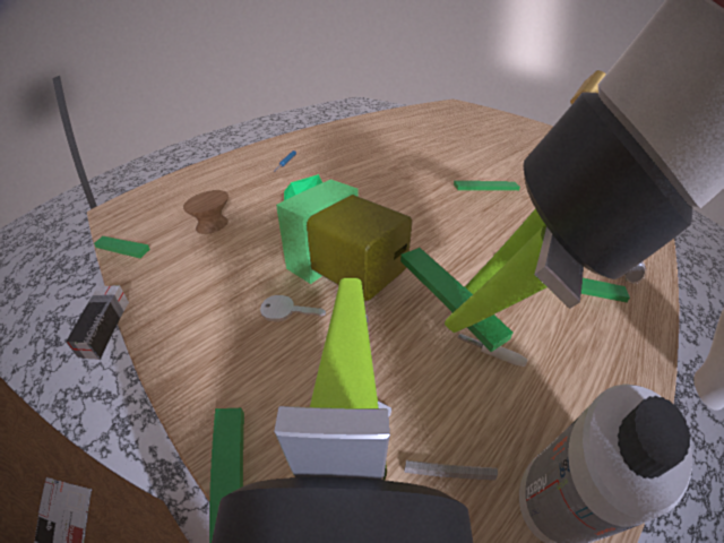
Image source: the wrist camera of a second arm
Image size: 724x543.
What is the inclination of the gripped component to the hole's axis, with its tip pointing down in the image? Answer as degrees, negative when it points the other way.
-14
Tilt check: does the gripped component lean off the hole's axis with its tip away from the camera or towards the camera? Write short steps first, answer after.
If it were straight, the gripped component would be seen about 66° from end-on
It's seen about 50° from end-on
Its back end leans 66 - 50 = 16° towards the camera, so its tip points away from the camera
So: away
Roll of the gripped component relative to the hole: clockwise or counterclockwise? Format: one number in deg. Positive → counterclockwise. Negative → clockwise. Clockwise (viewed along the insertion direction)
4
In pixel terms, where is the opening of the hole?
[400, 251]
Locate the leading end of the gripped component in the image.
[410, 254]
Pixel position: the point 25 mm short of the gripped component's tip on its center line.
[431, 274]
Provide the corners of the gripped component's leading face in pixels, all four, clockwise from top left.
[400, 254], [419, 246], [419, 254], [400, 261]
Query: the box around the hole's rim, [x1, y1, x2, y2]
[393, 242, 407, 260]
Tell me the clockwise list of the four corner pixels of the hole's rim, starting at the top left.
[394, 252], [407, 242], [406, 250], [393, 260]
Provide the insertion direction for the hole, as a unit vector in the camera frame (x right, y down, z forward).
[-0.77, -0.41, 0.50]
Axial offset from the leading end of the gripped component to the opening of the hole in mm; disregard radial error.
8.0 mm
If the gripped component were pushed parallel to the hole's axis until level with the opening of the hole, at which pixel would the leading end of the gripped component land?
[400, 249]
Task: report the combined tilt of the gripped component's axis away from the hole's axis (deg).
22
